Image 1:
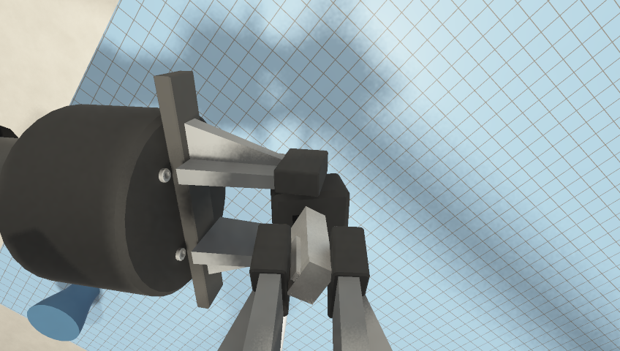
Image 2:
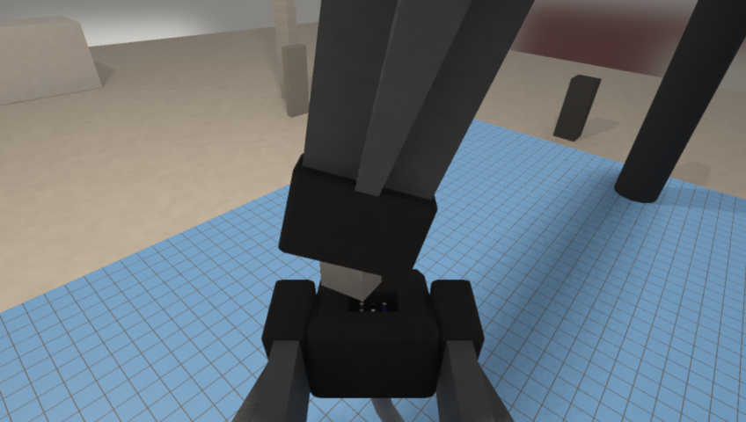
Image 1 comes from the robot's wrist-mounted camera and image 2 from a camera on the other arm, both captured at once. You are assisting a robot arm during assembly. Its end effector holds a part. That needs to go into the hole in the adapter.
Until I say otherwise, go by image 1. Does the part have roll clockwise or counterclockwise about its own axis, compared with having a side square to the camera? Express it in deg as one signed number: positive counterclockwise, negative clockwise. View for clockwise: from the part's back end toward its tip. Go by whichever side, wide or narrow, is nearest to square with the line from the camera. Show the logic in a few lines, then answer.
Across its tip, its midline runs from (297, 217) to (317, 226)
Square to the camera, that would run from (296, 222) to (318, 221)
So it's rolled about 33° clockwise
Answer: -33
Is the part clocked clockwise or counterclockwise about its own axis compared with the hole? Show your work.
Across its tip, its midline runs from (297, 217) to (317, 226)
Matched to the hole, that would run from (296, 222) to (318, 222)
So it's rolled about 30° clockwise
Answer: Clockwise
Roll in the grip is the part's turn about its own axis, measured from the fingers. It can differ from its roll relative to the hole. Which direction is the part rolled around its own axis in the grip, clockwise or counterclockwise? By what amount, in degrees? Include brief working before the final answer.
Across its tip, its midline runs from (297, 217) to (317, 226)
Square in the fingers, that would run from (296, 222) to (318, 222)
So it's rolled about 29° clockwise
Answer: Clockwise, 29°
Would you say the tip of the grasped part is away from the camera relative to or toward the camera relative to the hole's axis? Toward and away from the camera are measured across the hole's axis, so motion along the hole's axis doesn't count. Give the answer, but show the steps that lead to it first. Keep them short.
Image 1: tip at (307, 222), hole at (304, 227)
Image 2: tip at (351, 284), hole at (373, 301)
Let g be the gap along the axis, d the offset away from image 1's camera, and s the offset to the right in image 1
s ≈ 1.6 mm
In image 1 it looks -1.6 mm out along the axis: 0.57 g + 0.82 d - 0.01 s = -1.6
In image 2 it looks 3.5 mm out along the axis: 0.84 g + 0.12 d + 0.53 s = 3.5
Solving: g = 3.8 mm, d = -4.6 mm
Answer: Toward
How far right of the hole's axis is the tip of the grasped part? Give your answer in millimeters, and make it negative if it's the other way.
1.6
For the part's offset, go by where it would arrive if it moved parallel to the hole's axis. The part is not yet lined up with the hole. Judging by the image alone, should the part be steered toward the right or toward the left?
Toward the left
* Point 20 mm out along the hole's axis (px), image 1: (313, 265)
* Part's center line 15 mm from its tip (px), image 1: (309, 250)
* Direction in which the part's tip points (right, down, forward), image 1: [-0.04, -0.42, 0.91]
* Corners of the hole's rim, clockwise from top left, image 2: (348, 291), (397, 291), (399, 311), (346, 311)
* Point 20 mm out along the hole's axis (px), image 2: (373, 214)
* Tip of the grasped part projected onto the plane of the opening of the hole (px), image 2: (351, 299)
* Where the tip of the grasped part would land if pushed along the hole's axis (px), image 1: (305, 216)
